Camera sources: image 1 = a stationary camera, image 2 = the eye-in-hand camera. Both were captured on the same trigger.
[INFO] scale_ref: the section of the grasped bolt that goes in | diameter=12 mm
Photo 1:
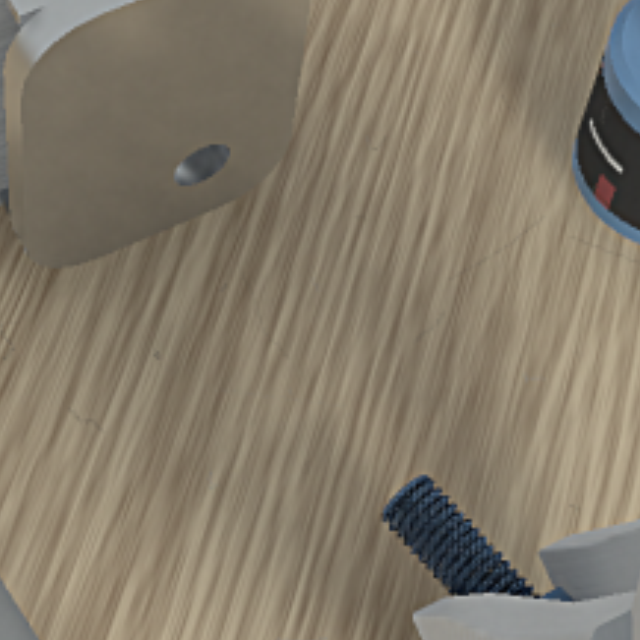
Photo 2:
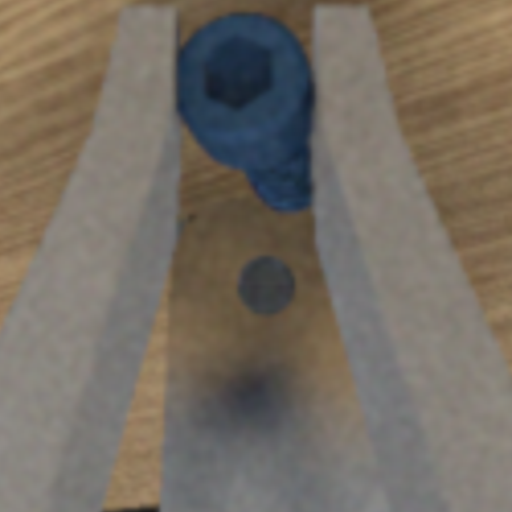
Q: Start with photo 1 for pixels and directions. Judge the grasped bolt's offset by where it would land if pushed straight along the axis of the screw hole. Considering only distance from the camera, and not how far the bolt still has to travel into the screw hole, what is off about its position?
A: It is too close to the camera
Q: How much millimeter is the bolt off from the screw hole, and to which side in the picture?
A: 1 mm to the left
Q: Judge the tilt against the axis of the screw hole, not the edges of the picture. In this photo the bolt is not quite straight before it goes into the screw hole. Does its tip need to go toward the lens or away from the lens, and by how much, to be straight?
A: Away from the lens, 4°
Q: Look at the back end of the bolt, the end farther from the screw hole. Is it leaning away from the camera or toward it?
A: Away
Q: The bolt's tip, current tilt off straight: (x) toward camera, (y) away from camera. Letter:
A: x
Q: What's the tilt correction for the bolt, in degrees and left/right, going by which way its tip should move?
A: 11° right
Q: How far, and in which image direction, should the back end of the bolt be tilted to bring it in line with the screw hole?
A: 11° to the left
